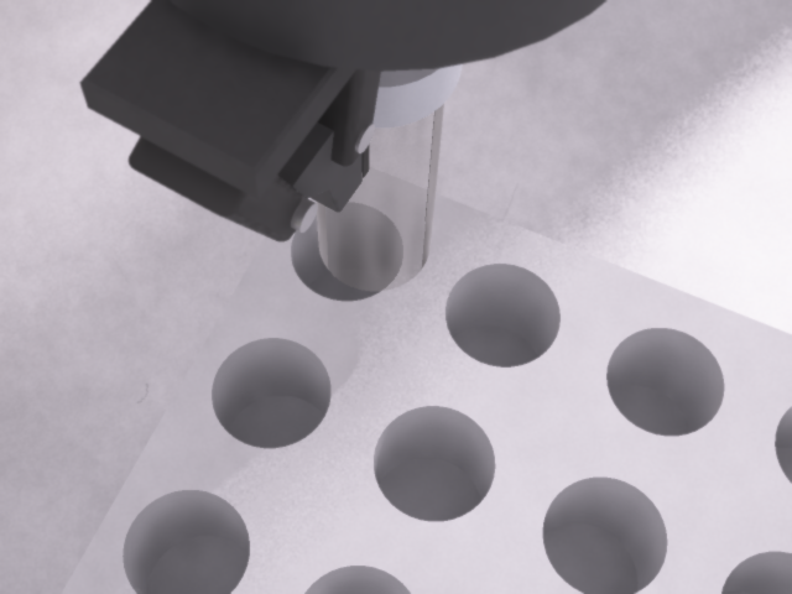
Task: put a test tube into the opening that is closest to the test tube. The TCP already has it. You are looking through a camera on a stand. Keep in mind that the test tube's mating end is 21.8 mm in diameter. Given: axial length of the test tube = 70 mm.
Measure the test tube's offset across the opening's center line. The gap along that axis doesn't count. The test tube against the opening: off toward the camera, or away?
toward the camera
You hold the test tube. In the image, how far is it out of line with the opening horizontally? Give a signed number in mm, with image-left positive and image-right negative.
-5.6 mm
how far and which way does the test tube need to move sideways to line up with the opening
5.6 mm left
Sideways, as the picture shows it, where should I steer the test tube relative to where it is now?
Further left
